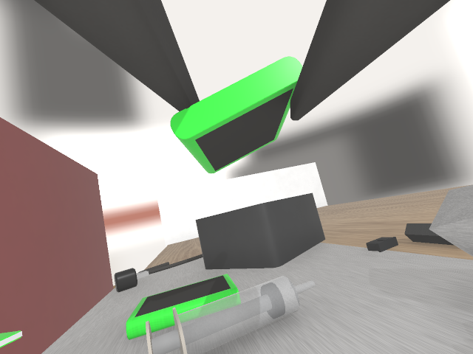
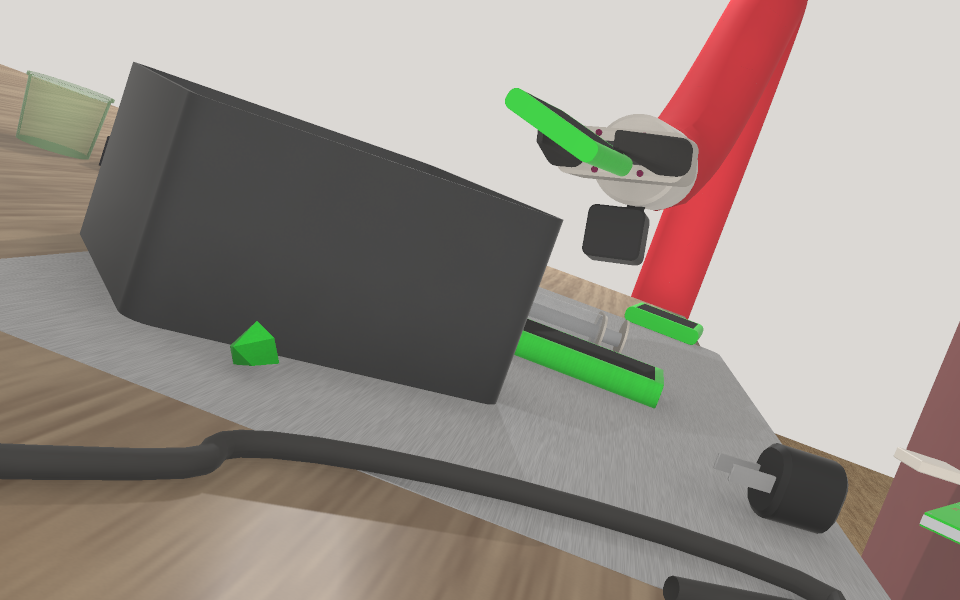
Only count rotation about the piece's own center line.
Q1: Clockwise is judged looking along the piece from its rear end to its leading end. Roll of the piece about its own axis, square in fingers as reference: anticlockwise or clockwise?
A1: Anticlockwise
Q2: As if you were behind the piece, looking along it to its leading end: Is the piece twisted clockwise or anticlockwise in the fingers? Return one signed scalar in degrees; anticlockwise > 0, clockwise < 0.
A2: 29
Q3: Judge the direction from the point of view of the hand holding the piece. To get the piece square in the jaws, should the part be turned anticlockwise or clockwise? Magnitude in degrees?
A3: Clockwise, 29°
